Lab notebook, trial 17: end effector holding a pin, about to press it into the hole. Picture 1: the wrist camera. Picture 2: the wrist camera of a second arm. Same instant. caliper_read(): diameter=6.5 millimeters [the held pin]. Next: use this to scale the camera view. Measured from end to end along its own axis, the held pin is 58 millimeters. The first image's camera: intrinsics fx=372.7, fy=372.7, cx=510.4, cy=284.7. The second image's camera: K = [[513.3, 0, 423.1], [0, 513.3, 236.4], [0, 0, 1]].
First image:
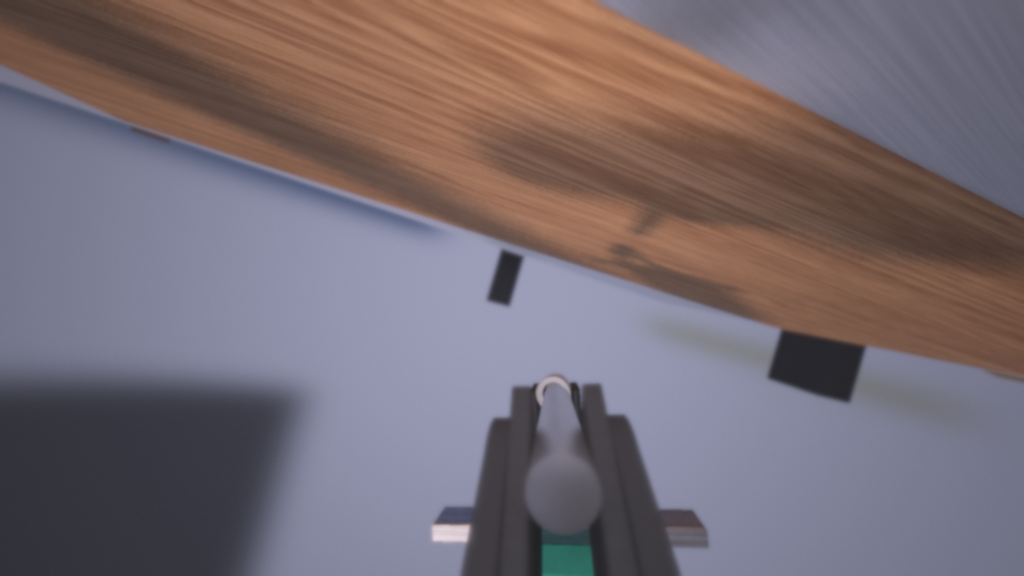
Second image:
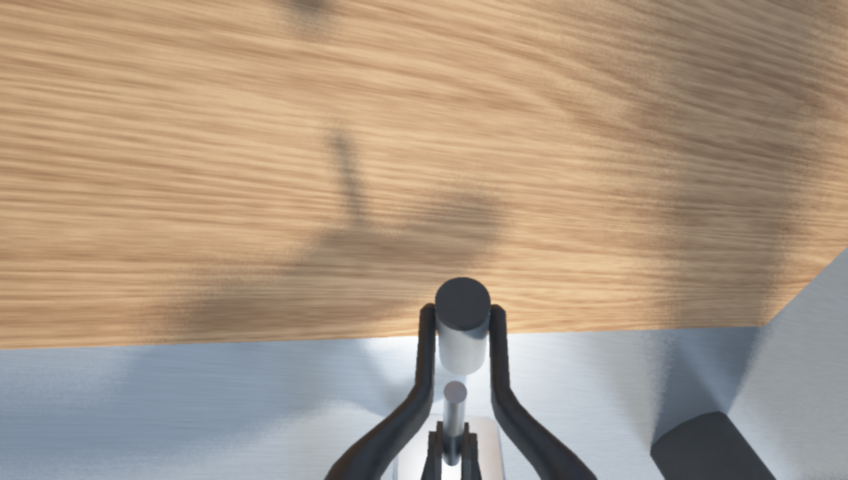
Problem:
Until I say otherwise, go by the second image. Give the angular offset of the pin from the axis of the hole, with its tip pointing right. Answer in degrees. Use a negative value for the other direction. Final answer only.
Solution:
1.8
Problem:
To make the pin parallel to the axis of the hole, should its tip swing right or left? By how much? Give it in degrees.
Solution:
Left, 1.8°
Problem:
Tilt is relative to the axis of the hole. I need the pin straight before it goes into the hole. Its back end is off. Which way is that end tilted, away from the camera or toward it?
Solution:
Toward the camera.
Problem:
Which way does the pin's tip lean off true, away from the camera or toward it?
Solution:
Away
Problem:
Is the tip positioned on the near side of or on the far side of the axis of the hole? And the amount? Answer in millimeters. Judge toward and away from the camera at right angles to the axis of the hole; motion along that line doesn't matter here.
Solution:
Far side, 0.6 mm
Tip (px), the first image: (556, 399)
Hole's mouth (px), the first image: (553, 393)
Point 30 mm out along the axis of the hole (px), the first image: (548, 403)
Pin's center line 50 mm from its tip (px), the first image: (561, 463)
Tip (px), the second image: (455, 392)
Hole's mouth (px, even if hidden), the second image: (462, 353)
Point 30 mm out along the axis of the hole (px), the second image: (462, 399)
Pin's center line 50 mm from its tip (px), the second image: (452, 449)
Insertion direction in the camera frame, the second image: [-0.06, -0.60, -0.80]
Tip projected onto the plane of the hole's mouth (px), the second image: (454, 351)
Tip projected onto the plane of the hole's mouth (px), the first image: (559, 391)
